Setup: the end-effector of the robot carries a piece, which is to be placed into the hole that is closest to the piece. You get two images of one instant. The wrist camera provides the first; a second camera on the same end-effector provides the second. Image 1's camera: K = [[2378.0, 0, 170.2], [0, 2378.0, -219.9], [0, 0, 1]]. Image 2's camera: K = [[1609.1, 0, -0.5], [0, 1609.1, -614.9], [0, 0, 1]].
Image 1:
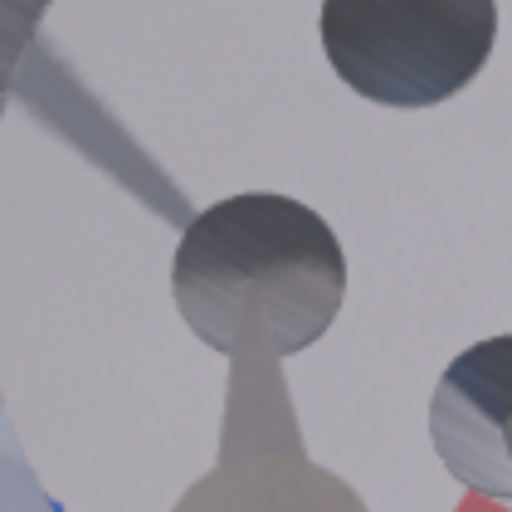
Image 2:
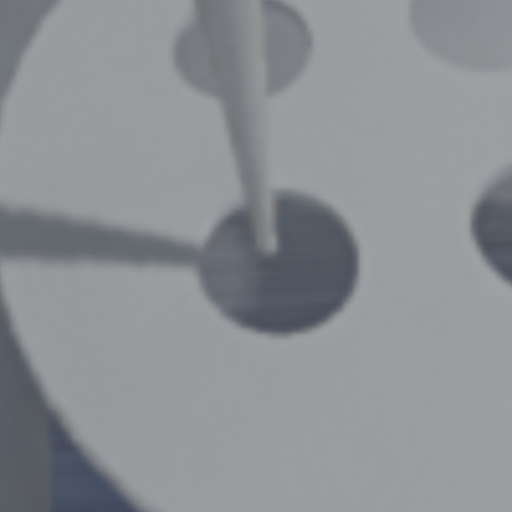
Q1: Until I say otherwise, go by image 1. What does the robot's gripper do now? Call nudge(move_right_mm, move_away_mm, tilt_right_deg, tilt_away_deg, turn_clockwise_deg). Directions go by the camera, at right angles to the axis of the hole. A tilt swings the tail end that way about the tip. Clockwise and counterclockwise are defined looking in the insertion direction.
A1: nudge(1.0, 0.1, 0, 0, 0)
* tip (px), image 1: [249, 286]
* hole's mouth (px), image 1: [258, 277]
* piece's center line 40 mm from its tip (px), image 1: [263, 469]
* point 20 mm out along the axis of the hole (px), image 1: [267, 357]
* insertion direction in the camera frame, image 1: [0.00, -0.13, 0.99]
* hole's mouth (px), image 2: [276, 258]
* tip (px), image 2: [266, 246]
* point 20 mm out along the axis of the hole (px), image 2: [255, 111]
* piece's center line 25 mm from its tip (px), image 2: [237, 58]
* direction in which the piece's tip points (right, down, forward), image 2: [0.17, 0.90, 0.39]
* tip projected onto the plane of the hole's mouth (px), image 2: [269, 263]
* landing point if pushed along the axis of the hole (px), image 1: [248, 277]
